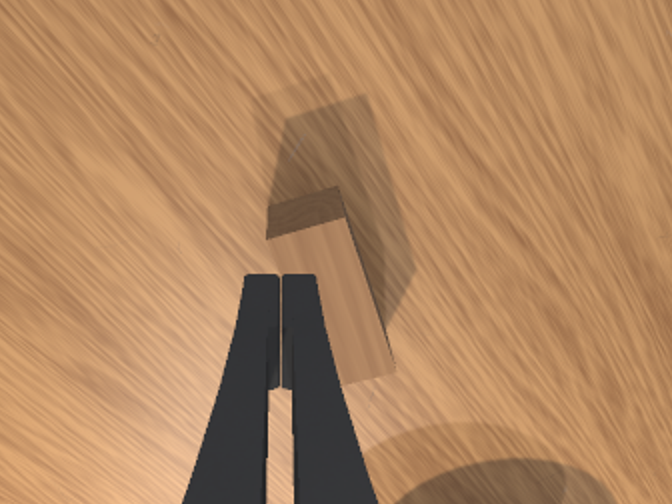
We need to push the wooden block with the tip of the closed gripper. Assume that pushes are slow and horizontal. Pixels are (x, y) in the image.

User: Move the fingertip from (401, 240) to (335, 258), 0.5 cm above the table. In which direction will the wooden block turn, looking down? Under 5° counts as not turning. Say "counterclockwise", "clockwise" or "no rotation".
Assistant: counterclockwise

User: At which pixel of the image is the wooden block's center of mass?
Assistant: (333, 290)

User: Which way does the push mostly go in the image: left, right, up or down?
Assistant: left
